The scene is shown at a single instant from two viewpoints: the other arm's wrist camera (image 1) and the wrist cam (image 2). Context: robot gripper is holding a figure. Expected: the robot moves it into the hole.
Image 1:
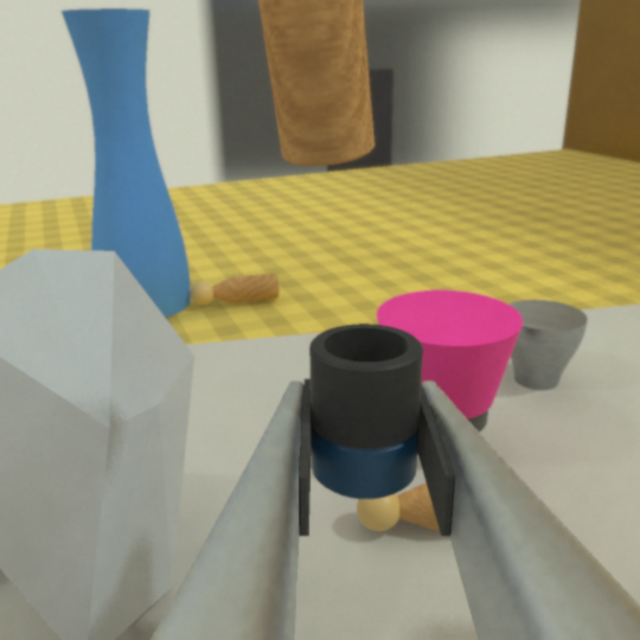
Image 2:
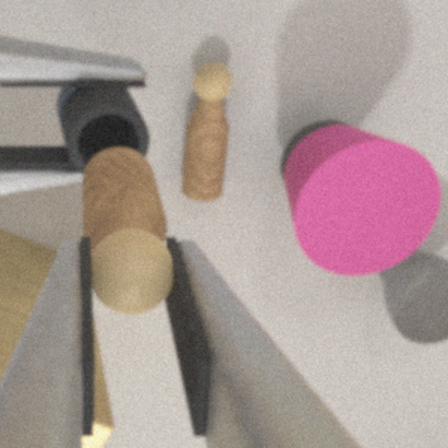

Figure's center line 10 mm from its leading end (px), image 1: (319, 77)
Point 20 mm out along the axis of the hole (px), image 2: (124, 185)
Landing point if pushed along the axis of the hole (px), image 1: (329, 353)
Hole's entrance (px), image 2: (108, 143)
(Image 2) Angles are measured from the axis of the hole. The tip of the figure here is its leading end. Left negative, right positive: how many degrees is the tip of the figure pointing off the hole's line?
4°
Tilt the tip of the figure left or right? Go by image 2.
Left
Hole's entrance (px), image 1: (366, 344)
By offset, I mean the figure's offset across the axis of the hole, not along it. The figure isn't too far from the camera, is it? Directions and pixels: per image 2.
No, it isn't.
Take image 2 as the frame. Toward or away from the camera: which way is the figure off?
Toward the camera
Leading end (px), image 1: (328, 153)
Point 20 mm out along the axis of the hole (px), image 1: (368, 221)
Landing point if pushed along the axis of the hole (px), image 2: (95, 117)
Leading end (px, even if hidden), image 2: (118, 181)
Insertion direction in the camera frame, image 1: [0.01, 0.93, 0.37]
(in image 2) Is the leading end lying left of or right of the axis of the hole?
Left
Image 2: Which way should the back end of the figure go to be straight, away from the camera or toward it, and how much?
Away from the camera, 9 degrees.
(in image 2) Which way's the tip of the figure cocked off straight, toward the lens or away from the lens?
Away
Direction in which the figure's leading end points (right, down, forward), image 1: [0.12, 0.87, 0.48]
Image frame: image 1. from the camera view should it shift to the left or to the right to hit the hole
to the right
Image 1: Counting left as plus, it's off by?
5.7 mm
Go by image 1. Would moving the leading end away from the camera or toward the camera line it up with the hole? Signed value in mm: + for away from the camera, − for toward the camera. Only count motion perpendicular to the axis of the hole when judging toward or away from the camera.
3.6
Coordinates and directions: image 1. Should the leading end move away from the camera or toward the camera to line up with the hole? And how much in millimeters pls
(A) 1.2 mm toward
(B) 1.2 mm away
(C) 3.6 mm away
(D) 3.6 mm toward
C
